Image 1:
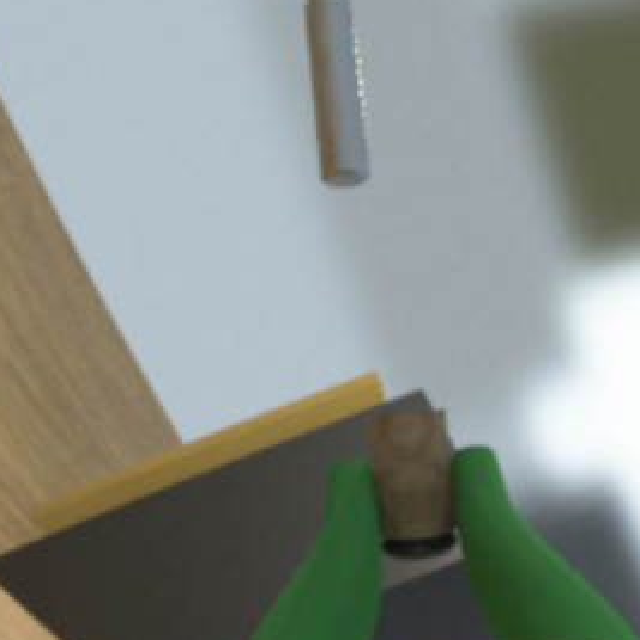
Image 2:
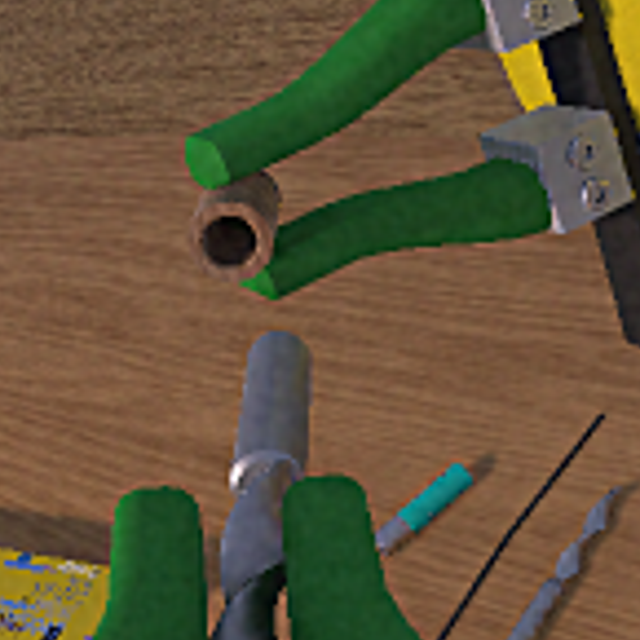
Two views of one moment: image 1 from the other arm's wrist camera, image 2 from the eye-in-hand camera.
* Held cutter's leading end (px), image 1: (346, 181)
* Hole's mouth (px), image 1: (406, 412)
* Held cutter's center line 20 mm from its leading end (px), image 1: (335, 75)
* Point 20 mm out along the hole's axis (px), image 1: (394, 296)
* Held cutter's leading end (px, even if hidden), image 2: (279, 358)
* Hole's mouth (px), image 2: (230, 242)
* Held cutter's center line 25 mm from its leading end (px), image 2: (271, 445)
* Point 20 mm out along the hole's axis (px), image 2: (218, 287)
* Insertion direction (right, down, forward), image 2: [0.10, -0.50, 0.86]
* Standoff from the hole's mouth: 38.9 mm
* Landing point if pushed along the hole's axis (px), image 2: (292, 259)
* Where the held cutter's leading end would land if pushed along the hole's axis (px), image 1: (370, 415)
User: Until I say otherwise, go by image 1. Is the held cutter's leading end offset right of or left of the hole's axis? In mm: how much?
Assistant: 6.0 mm left
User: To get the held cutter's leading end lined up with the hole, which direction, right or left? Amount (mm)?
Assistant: 6.0 mm right
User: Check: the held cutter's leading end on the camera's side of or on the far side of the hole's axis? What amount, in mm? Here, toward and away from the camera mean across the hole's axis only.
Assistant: 7.9 mm to the camera's side
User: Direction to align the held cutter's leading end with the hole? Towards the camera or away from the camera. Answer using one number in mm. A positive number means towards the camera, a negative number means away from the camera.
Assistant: -7.9
